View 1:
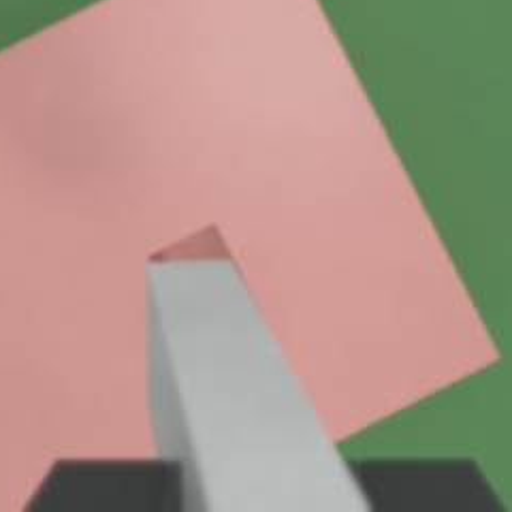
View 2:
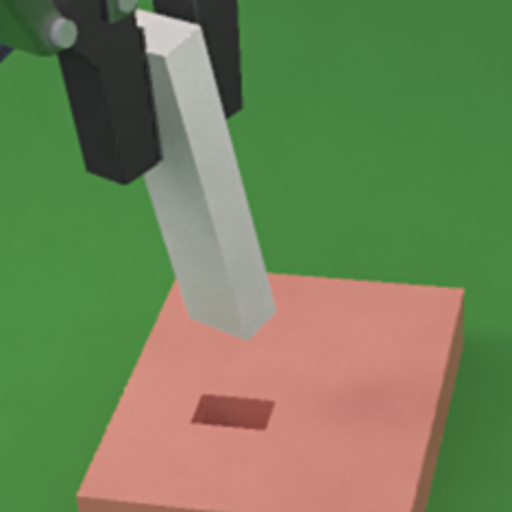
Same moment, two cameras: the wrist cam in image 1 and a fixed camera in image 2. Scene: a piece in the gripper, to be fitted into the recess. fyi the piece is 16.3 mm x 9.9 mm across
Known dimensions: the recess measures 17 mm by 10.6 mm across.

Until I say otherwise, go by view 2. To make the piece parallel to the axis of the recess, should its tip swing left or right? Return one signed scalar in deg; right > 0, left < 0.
-9
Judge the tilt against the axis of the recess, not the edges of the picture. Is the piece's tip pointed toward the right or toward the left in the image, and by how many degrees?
Toward the right, 9°
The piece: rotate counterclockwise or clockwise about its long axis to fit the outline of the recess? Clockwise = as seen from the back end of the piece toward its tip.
counterclockwise
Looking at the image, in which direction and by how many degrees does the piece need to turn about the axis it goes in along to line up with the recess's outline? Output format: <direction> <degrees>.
counterclockwise 27
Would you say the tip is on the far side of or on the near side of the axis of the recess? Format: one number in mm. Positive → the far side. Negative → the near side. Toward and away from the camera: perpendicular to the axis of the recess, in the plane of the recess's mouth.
-0.4
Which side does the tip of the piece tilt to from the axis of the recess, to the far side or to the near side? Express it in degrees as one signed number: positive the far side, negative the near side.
5
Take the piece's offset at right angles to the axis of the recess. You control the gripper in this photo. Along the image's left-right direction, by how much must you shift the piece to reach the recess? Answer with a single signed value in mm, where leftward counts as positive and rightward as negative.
+1.5 mm
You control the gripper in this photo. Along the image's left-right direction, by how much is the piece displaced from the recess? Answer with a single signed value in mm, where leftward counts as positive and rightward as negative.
-1.5 mm
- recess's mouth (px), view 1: (208, 294)
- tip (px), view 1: (188, 329)
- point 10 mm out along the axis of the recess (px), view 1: (203, 310)
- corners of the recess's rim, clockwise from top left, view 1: (147, 256), (215, 222), (270, 331), (202, 366)
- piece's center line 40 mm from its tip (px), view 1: (233, 468)
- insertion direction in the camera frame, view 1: [0.02, 0.03, 1.00]
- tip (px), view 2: (232, 315)
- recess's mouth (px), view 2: (233, 411)
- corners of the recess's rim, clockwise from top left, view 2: (202, 393), (276, 400), (265, 430), (190, 423)
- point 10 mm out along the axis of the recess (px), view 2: (230, 375)
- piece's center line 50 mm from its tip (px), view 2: (174, 119)
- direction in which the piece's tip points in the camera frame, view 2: [0.22, 0.66, 0.71]
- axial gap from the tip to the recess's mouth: 26.1 mm
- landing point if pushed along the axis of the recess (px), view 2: (240, 412)
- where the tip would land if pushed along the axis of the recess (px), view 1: (203, 284)
